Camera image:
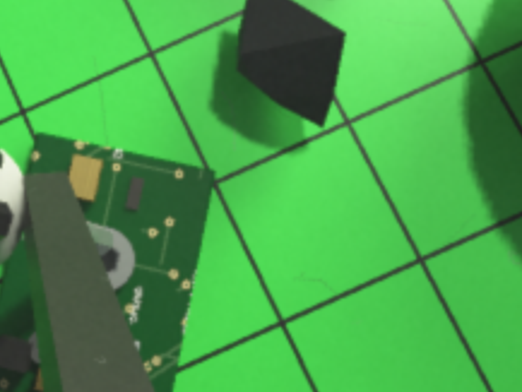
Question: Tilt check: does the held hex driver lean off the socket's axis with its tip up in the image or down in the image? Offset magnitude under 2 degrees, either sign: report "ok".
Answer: Down
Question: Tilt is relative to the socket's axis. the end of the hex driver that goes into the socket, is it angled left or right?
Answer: right
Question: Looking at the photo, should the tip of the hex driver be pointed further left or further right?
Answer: It should be pointed further left.
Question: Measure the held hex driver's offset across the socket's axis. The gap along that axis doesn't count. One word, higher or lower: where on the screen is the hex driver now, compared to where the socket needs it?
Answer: higher
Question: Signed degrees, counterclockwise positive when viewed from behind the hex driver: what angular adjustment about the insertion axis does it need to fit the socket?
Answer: -17
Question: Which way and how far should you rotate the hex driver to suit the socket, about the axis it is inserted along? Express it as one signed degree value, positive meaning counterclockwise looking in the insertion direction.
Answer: -17°
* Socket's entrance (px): [102, 258]
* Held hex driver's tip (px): [101, 240]
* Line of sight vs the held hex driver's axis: 20 degrees
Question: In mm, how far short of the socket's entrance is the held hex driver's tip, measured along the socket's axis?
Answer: Can't tell exactly from nearly end-on: roughly 0 to 6 mm. A side view would settle it.
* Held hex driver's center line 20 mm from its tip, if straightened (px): [95, 236]
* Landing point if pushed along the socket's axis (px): [101, 241]
